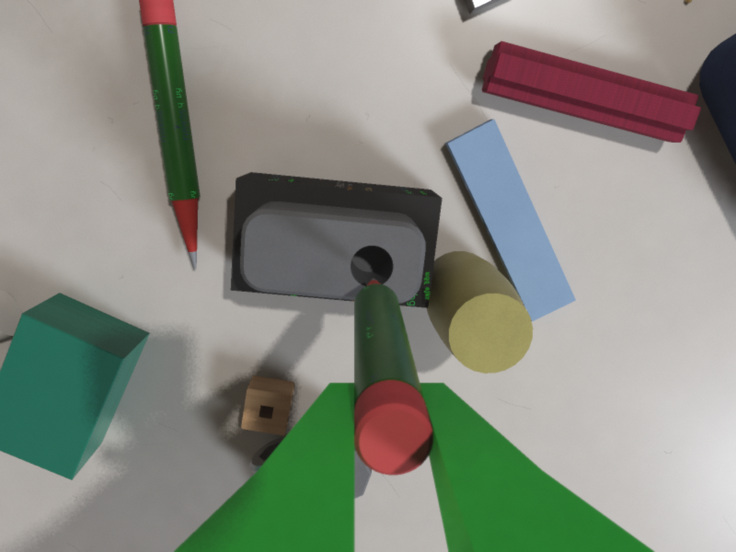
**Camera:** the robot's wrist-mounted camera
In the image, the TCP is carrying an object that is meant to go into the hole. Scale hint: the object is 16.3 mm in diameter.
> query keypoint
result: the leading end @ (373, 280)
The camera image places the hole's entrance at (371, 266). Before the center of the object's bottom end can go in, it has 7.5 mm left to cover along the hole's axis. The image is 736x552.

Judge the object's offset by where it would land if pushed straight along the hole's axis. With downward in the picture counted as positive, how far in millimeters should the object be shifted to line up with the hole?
-4 mm
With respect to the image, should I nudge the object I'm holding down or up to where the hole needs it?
up
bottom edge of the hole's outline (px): (371, 287)
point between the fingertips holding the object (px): (386, 391)
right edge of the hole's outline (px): (393, 266)
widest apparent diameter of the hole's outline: 43 px
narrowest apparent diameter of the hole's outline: 41 px
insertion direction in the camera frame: [-0.01, -0.24, 0.97]
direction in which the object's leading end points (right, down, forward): [-0.01, -0.24, 0.97]
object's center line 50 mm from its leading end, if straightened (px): (377, 315)
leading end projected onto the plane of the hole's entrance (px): (372, 275)
